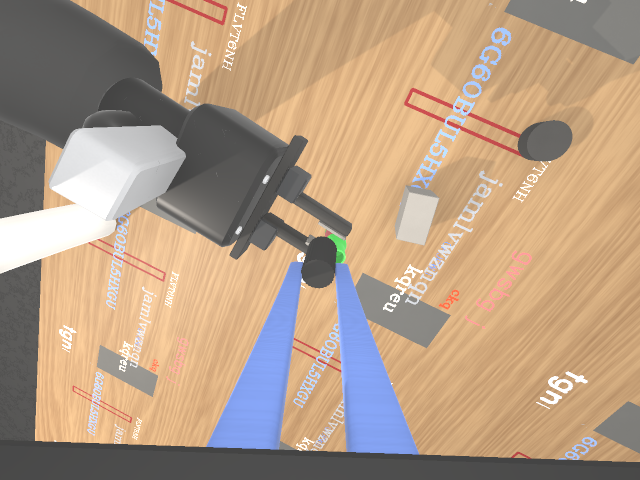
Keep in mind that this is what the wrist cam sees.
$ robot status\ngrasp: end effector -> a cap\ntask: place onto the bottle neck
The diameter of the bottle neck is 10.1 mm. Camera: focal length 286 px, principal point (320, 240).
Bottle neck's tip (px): (336, 257)
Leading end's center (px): (322, 249)
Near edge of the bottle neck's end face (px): (336, 249)
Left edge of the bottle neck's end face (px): (328, 257)
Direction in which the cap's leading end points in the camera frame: [0.10, -0.43, 0.90]
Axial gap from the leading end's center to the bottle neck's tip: 0.0079 m
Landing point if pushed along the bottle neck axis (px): (322, 243)
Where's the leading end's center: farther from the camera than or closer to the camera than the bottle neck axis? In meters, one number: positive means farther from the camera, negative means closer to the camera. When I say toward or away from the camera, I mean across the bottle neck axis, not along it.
-0.0092
